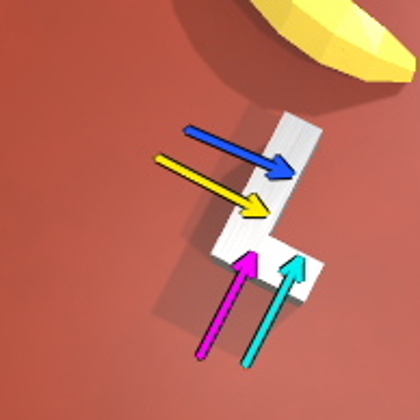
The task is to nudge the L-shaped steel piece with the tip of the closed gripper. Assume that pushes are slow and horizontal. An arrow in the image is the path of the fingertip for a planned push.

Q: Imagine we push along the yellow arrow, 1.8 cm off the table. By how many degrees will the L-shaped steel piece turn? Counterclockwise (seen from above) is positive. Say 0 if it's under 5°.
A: 0

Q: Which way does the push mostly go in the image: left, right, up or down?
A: right
